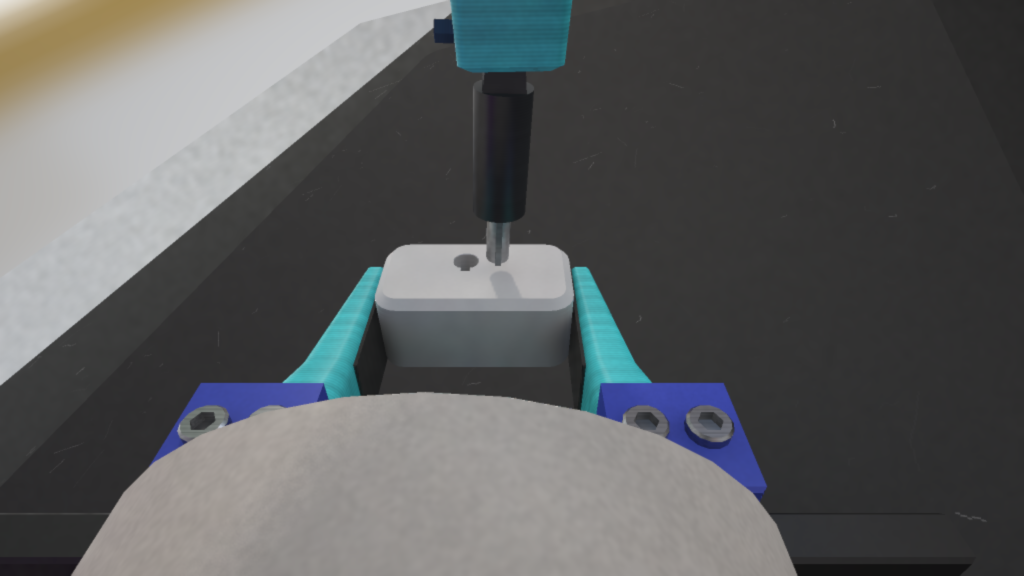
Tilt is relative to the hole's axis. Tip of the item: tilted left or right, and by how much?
Left by 3°
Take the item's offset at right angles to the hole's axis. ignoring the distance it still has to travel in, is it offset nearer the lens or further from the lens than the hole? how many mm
nearer the lens, 3.0 mm
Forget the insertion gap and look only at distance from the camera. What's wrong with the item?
Too close to the camera.
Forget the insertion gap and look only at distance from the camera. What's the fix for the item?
Move it away from the camera.
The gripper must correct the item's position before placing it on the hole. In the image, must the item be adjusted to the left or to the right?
To the left
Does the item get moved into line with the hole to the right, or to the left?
left
